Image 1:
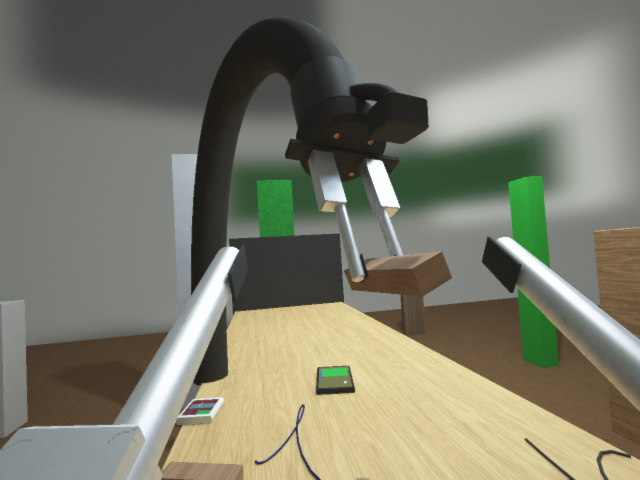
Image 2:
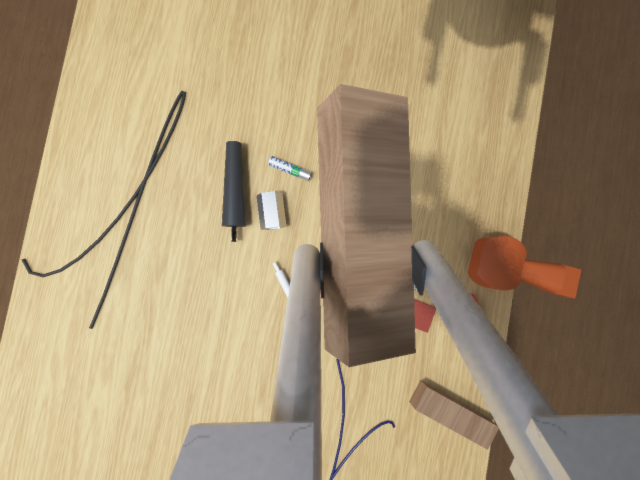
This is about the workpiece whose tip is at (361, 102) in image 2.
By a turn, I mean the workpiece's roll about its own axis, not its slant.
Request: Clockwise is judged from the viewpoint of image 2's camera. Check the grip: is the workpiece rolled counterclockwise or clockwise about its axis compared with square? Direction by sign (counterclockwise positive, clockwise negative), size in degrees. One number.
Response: -25
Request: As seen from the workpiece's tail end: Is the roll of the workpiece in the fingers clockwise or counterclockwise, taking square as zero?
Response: clockwise
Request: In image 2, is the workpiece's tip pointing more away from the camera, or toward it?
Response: away
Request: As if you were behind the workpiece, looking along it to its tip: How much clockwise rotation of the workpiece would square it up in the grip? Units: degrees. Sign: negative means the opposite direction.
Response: -25
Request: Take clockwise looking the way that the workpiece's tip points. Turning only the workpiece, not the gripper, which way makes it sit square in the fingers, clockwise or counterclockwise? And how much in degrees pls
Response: counterclockwise, 25°
